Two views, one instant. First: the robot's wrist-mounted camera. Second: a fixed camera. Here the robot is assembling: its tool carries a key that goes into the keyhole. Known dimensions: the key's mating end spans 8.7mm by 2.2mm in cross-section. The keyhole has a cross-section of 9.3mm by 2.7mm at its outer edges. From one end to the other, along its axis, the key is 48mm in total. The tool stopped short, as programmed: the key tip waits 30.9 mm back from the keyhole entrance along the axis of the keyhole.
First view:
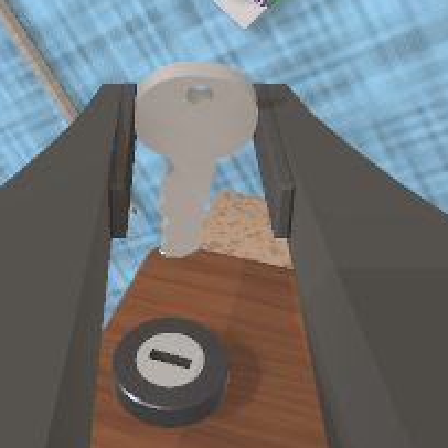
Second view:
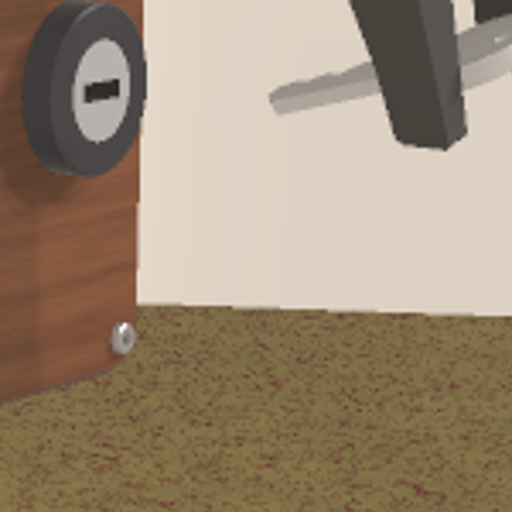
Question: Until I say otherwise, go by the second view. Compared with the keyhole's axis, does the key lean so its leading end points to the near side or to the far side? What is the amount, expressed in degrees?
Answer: 13° to the far side

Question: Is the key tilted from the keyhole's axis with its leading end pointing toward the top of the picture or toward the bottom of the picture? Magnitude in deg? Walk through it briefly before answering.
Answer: Leading end at [275, 98]
30 mm back along its center line: [434, 63]
If it were straight, that would be at [461, 121]
The difference has a component of 53.5 px toward the top of the picture
At about 7.52 px/mm, that's 53.5 / 7.52 = 7.1 mm
Its back end leans asin(7.1 / 30) = 14° that way, so its leading end points toward the bottom of the picture
Answer: 14° down

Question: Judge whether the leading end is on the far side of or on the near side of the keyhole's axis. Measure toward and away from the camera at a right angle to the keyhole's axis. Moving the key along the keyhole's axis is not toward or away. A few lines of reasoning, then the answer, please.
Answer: The second view: leading end at [275, 98], keyhole at [101, 90]
The first view: leading end at [173, 252], keyhole at [170, 358]
Let g be the gap along the axis, d the offset away from the second view's camera, and s the offset downward in the second view
s ≈ -2.0 mm
In the second view it looks 24.7 mm out along the axis: 0.83 g + 0.55 d = 24.7
In the first view it looks 0.7 mm across the axis (right is positive): -0.88 d + 0.48 s = 0.7
Solving: g = 31.0 mm, d = -1.9 mm
Answer: Near side

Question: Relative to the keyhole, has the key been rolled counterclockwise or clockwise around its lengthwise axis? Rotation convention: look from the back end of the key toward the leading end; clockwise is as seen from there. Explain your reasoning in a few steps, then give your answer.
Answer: Across its leading end, its midline runs from [272, 91] to [278, 105]
Matched to the keyhole, that would run from [274, 90] to [277, 106]
So it's rolled about 19° counterclockwise
Answer: Counterclockwise

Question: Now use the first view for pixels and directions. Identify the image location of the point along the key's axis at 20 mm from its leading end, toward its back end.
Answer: [183, 188]

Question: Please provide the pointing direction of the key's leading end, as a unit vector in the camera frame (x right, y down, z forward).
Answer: [-0.08, 0.71, 0.70]

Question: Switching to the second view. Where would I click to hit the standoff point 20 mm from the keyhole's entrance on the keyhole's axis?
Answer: [216, 105]

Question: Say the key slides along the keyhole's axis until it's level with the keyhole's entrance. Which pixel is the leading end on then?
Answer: [96, 76]

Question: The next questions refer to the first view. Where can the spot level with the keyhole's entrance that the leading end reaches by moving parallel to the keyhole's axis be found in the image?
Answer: [173, 368]

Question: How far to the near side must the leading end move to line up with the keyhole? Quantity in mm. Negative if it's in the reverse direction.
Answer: -2.6

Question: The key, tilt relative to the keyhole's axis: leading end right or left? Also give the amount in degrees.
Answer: 5° left

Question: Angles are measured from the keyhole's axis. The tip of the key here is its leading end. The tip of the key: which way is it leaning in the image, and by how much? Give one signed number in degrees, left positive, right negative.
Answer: 5°
